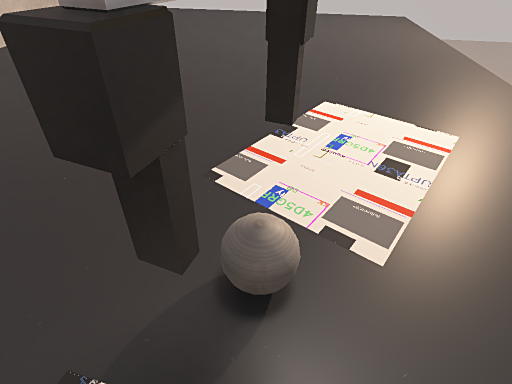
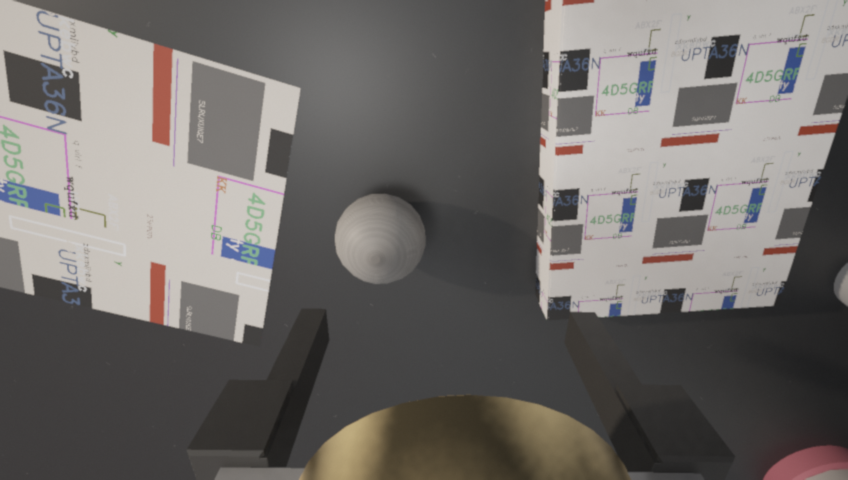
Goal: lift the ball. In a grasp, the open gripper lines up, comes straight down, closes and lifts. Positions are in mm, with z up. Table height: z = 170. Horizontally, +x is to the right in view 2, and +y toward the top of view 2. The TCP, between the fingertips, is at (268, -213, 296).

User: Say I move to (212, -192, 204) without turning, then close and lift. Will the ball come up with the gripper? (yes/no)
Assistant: no
